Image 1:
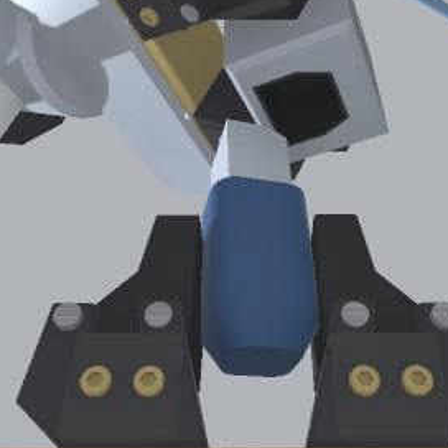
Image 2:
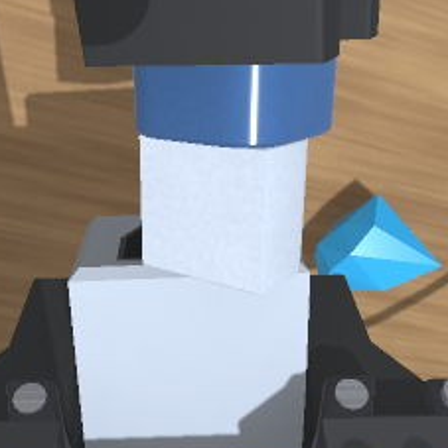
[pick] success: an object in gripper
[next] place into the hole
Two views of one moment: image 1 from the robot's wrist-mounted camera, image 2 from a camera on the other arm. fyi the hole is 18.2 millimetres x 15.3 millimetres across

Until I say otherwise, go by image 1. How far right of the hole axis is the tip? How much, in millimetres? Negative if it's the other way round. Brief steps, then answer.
Tip at [248, 150], hole at [304, 107]
Gap along the axis ≈ 1.7 mm
Pushed straight in, it lands at [248, 145]
Its miss has a component of 57.6 px left
Scale that way ≈ 4.31 px/mm
Offset = 57.6 / 4.31 = 13.4 mm
So: -13.4
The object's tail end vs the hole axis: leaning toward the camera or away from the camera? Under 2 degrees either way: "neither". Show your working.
Tip at [248, 150]
50 mm back along its center line: [260, 346]
If it were straight, that would be at [252, 344]
The difference has a component of 2.5 px away from the camera
At about 2.38 px/mm, that's 2.5 / 2.38 = 1.1 mm
Its tail end leans asin(1.1 / 50) = 1° that way, so its tip points toward the camera
So: neither
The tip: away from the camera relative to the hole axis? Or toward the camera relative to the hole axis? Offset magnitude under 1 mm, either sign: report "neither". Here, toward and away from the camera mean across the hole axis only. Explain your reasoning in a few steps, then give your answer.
Image 1: tip at [248, 150], hole at [304, 107]
Image 2: tip at [231, 263], hole at [185, 239]
Let g be the gap along the axis, d the offset away from image 1's camera, and s the offset to the right in image 1
s ≈ -13.4 mm
In image 1 it looks 8.3 mm out along the axis: 0.66 g + 0.75 d + 0.06 s = 8.3
In image 2 it looks -3.4 mm out along the axis: 0.95 g - 0.1 d + 0.3 s = -3.4
Solving: g = 1.8 mm, d = 10.6 mm
So: away
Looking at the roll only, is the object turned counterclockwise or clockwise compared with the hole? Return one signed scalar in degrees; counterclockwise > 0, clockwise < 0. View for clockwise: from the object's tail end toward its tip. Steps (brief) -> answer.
Across its tip, its midline runs from [218, 145] to [278, 155]
Matched to the hole, that would run from [220, 160] to [277, 141]
So it's rolled about 39° clockwise
So: -39
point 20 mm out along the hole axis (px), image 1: [311, 173]
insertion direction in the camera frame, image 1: [-0.02, -0.79, 0.61]
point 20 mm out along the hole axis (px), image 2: [180, 107]
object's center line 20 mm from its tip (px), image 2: [235, 108]
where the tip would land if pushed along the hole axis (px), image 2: [231, 276]
